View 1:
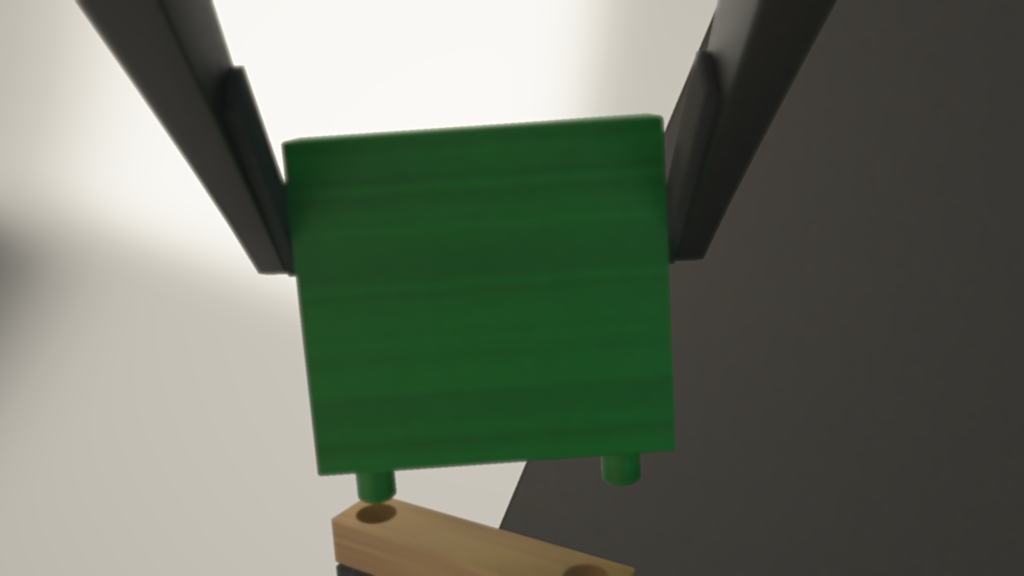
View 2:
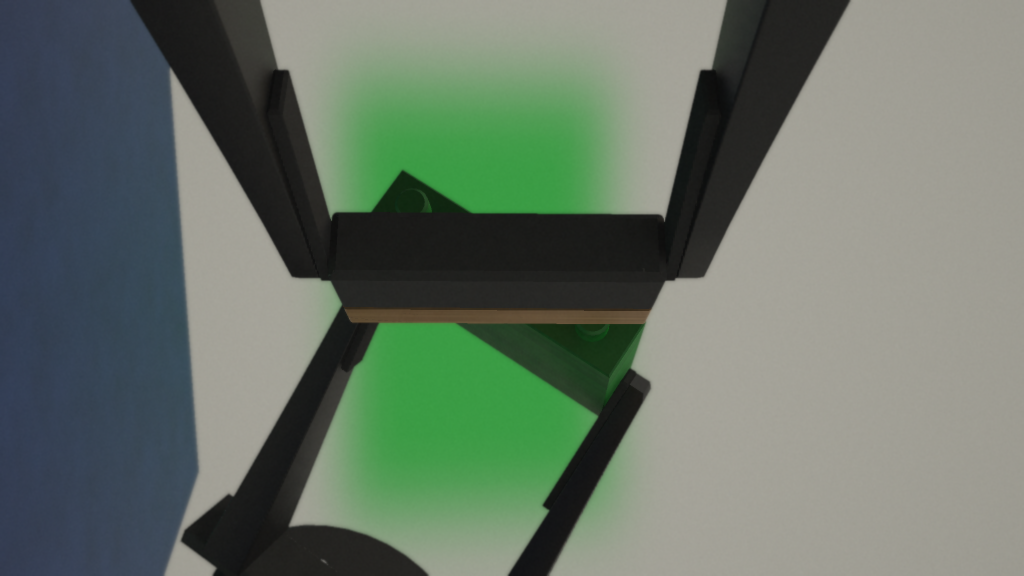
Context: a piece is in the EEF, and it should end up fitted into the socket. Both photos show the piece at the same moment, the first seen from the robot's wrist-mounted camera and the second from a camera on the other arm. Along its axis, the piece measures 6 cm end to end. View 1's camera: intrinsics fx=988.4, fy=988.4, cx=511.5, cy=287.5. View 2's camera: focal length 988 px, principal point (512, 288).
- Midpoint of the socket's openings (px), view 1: (474, 543)
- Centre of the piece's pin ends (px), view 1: (499, 488)
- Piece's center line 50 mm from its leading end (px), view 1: (477, 189)
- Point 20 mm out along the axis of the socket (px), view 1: (467, 428)
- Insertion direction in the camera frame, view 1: [0.04, 0.96, 0.27]
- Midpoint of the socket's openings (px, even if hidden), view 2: (498, 292)
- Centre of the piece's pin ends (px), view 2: (499, 258)
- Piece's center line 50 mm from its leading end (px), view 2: (513, 322)
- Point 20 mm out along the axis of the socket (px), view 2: (498, 324)
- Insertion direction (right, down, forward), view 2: [0.01, -0.32, -0.95]
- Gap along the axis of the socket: 5.7 mm
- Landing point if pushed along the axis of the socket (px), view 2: (499, 247)
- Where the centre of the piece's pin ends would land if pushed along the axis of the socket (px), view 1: (501, 519)
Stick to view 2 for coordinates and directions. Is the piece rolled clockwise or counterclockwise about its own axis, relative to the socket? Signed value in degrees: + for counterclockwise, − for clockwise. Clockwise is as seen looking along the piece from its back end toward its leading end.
+34
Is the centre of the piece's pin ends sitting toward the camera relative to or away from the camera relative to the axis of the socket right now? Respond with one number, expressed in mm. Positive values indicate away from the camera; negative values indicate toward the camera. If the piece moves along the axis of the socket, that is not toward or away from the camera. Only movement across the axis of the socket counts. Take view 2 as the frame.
+8.5
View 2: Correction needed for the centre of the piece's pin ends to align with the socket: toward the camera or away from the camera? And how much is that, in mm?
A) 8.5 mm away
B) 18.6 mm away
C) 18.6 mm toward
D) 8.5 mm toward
D
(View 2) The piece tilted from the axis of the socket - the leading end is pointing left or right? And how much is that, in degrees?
Left, 4°
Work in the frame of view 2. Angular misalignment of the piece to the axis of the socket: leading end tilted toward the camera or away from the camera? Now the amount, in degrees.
Toward, 3°
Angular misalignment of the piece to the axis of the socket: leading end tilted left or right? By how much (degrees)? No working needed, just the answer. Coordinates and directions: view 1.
Right, 1°
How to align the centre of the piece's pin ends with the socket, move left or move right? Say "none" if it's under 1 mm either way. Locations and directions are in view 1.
Left
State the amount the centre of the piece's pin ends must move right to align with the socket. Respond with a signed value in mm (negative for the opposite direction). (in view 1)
-4.7
